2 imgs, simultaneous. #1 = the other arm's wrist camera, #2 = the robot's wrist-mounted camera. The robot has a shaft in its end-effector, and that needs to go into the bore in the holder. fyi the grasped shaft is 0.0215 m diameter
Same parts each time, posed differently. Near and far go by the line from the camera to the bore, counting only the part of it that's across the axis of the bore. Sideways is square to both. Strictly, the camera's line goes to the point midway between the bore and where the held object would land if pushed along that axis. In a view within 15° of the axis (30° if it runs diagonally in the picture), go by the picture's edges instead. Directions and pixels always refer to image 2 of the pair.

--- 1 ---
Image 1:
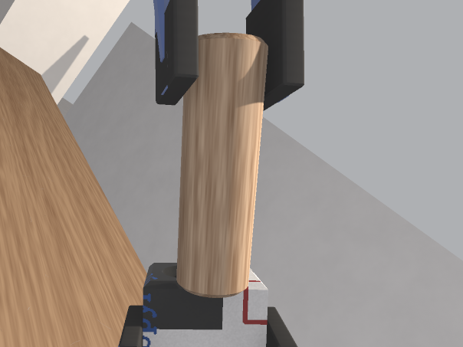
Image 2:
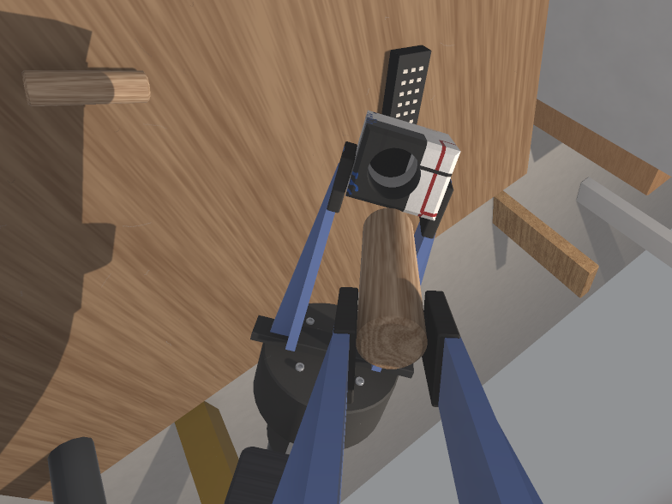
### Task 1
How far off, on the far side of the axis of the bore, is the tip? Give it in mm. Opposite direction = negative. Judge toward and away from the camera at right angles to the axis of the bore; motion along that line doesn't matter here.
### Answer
23.5
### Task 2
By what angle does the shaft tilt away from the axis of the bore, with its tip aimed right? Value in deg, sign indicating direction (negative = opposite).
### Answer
1.5
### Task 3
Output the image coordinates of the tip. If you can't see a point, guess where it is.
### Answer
x=387, y=228
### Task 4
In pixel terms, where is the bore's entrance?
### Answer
x=394, y=174
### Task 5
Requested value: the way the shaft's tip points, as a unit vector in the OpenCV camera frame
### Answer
[0.02, -0.46, 0.89]
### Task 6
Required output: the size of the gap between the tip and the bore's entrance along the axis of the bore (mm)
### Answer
1.3 mm

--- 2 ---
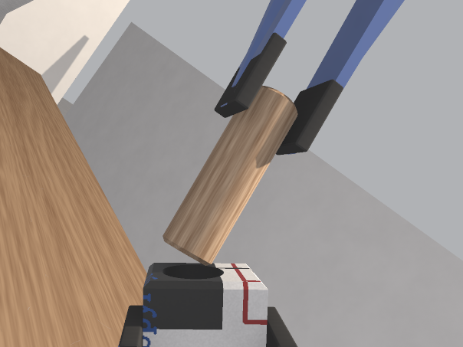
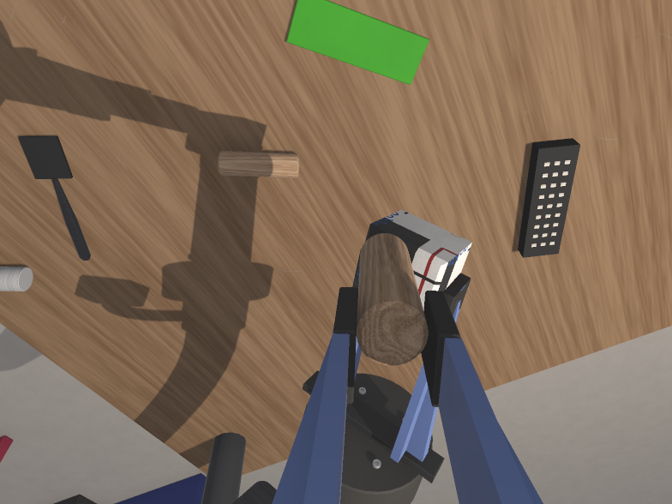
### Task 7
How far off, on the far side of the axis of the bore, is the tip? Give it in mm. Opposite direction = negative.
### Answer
-6.0
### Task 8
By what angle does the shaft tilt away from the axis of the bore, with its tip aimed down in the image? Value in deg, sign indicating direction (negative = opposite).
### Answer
-19.4
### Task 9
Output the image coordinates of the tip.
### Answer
x=384, y=255
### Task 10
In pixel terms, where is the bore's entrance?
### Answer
x=388, y=272
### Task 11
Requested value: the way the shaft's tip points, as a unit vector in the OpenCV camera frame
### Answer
[-0.01, -0.24, 0.97]
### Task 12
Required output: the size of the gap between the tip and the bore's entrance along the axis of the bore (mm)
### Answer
4.8 mm

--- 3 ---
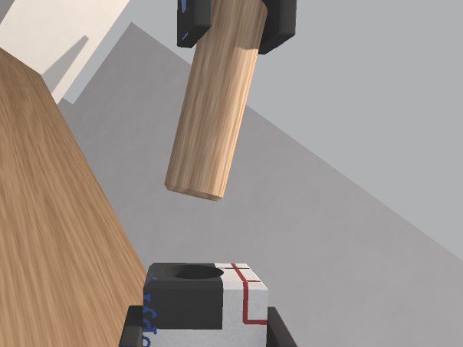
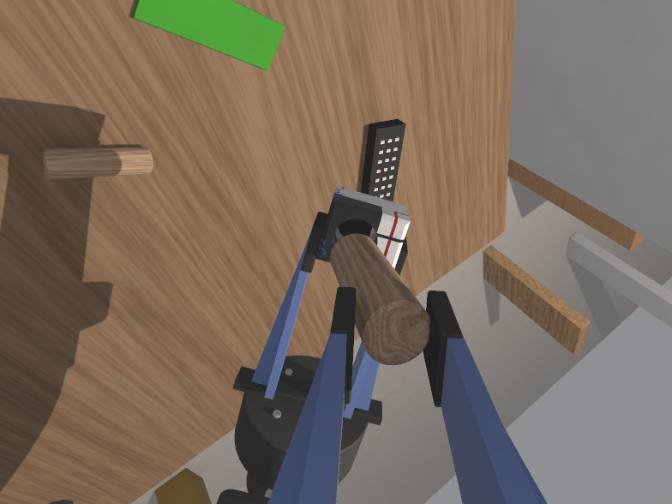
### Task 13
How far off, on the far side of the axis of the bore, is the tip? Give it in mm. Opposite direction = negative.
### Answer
-2.1
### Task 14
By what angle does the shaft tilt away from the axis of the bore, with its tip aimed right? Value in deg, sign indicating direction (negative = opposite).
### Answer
-13.0
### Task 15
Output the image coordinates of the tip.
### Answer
x=353, y=255
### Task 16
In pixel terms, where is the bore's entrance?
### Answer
x=355, y=240
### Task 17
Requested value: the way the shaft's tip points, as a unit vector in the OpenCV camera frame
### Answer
[-0.23, -0.23, 0.94]
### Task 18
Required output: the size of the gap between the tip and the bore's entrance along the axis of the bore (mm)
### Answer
27.2 mm

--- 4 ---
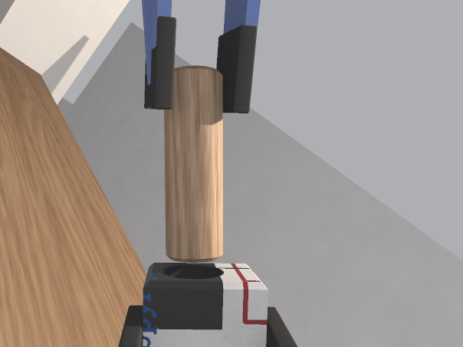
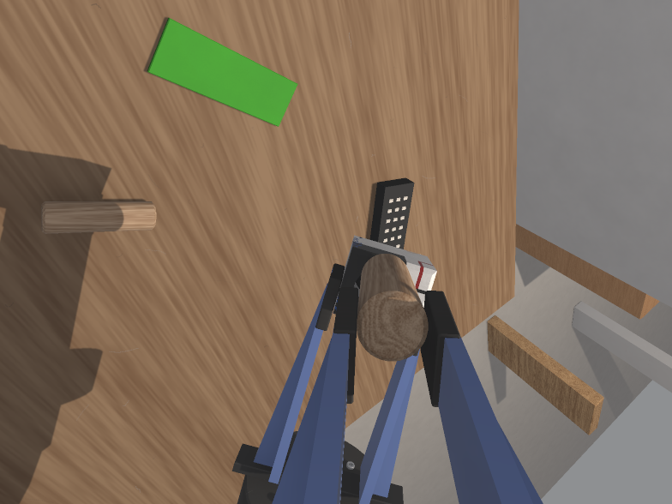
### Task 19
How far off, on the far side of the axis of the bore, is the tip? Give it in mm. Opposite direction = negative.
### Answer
-7.5
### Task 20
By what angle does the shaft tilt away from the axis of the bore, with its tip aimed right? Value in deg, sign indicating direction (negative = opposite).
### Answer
0.6
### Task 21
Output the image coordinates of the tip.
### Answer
x=385, y=276
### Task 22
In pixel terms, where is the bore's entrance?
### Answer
x=377, y=292
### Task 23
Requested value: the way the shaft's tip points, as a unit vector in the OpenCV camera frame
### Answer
[0.00, -0.05, 1.00]
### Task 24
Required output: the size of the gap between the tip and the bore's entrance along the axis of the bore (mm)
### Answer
3.2 mm
